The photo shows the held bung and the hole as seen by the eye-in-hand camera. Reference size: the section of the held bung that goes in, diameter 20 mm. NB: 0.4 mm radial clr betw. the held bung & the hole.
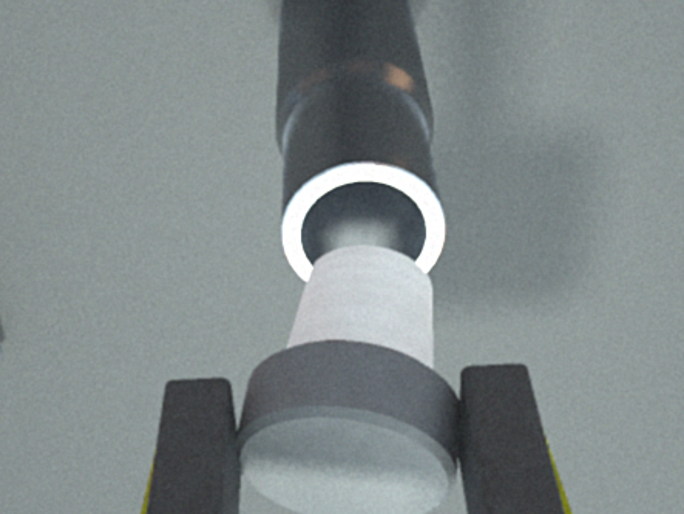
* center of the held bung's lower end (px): (369, 286)
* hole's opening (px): (363, 235)
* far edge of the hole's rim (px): (367, 287)
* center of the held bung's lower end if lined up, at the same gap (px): (370, 323)
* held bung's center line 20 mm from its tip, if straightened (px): (377, 379)
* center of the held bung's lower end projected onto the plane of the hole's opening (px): (362, 201)
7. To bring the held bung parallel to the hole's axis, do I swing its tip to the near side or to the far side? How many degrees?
14° to the far side
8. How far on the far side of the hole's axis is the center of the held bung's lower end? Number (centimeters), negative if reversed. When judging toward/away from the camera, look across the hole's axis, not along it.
-0.64
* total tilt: 18°
